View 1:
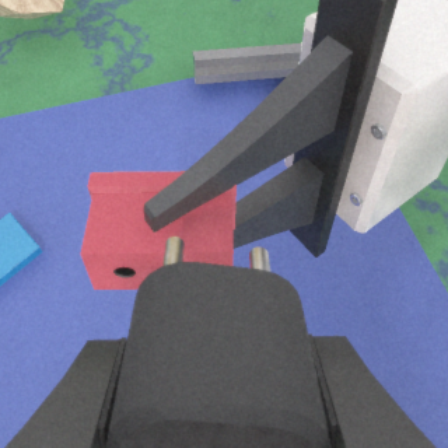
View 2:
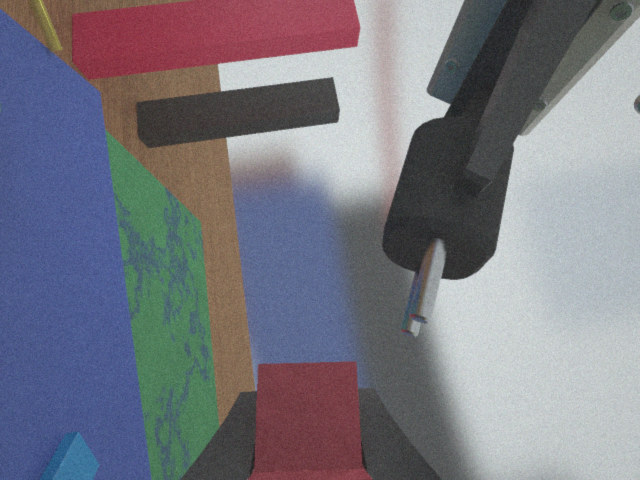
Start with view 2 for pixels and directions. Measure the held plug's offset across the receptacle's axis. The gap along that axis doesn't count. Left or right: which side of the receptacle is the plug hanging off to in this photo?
right
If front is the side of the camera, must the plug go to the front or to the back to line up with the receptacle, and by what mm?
To the back, 12 mm.
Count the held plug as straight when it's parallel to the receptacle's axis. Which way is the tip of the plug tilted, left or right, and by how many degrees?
Left, 20 degrees
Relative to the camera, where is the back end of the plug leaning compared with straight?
Away from the camera
